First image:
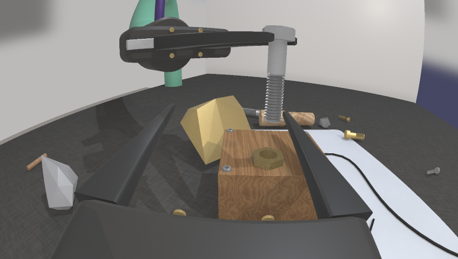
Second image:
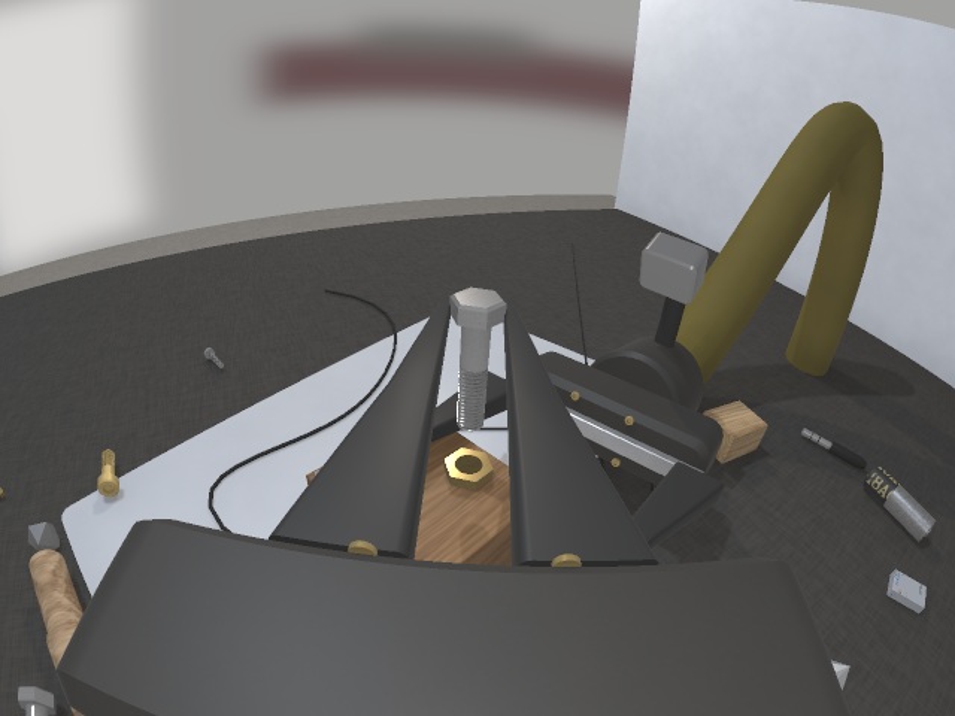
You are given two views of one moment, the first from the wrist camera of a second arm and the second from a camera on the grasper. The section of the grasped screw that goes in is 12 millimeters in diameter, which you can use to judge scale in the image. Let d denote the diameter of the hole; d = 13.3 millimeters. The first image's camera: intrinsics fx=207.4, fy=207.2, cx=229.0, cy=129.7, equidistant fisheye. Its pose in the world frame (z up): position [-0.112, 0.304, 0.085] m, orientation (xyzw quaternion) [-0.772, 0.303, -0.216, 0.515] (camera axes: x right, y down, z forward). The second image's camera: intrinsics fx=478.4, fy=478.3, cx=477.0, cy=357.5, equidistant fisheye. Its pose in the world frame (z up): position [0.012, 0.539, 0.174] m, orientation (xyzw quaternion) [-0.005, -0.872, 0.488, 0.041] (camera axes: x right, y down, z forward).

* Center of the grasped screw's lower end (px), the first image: [272, 120]
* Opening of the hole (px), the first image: [268, 154]
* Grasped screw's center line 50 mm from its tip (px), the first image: [277, 43]
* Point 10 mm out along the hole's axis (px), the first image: [269, 141]
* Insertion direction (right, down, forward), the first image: [-0.02, 0.93, 0.38]
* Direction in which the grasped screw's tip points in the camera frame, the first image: [-0.02, 0.93, 0.37]
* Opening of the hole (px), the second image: [468, 464]
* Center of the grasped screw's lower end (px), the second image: [470, 423]
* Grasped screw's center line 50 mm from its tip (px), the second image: [476, 322]
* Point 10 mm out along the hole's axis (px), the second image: [469, 448]
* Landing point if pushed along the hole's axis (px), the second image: [467, 464]
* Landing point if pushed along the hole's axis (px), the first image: [268, 153]
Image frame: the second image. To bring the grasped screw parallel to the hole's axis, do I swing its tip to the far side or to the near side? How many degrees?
0°
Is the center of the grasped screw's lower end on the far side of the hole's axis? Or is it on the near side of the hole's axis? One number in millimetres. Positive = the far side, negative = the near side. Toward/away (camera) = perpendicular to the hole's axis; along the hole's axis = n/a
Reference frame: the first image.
0.8
